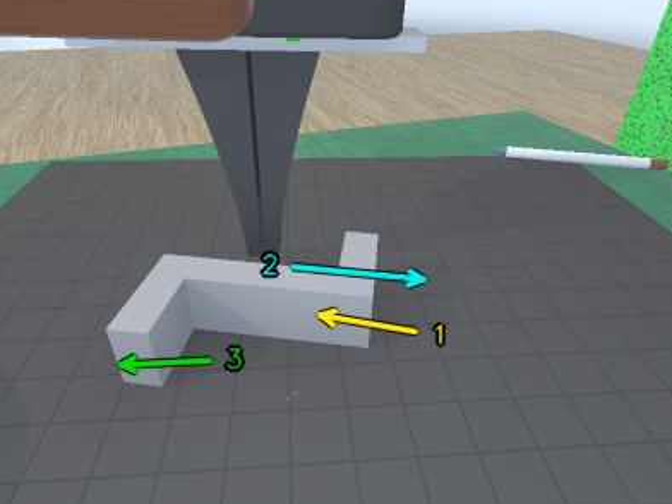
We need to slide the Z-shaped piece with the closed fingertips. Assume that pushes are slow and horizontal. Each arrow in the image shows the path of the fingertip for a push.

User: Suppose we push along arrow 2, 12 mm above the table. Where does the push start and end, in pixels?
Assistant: From (293, 266) to (422, 279)

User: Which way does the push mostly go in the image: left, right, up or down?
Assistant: right

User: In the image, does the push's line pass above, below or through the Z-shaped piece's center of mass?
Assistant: Above it

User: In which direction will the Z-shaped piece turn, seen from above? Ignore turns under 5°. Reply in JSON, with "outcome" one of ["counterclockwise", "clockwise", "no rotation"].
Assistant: {"outcome": "clockwise"}
